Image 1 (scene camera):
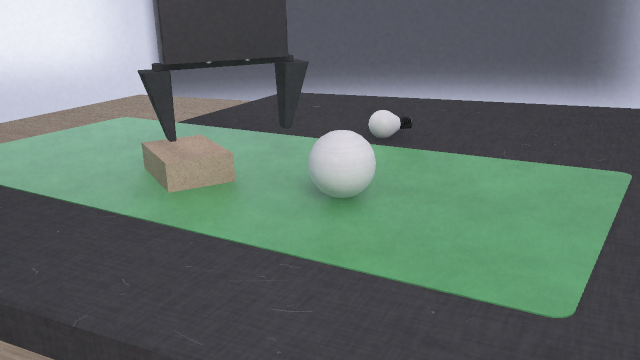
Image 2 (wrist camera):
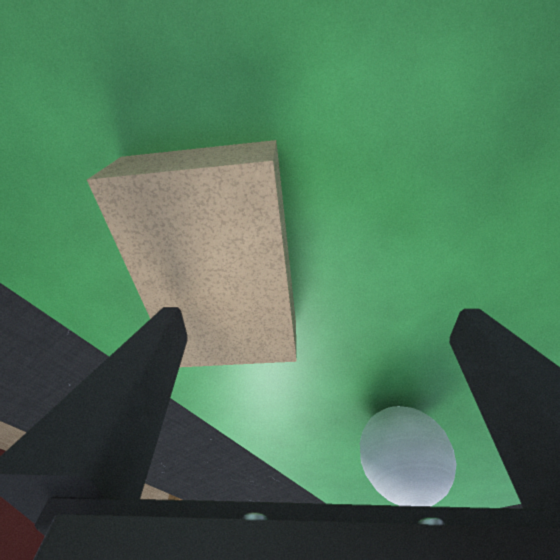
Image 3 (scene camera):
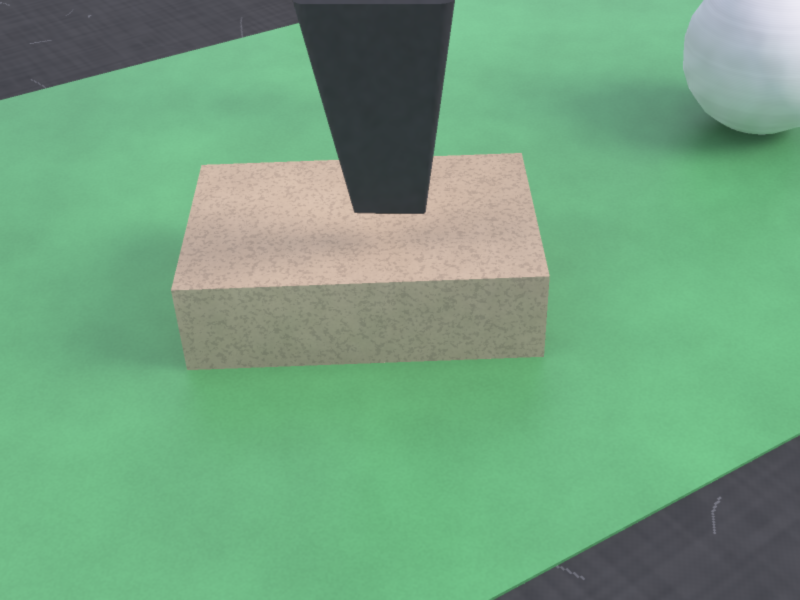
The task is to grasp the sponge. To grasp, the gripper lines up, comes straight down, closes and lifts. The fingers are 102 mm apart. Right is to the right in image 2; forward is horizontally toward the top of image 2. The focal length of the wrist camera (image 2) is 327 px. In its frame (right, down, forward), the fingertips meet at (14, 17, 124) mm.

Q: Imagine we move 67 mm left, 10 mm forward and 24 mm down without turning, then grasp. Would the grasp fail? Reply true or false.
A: true
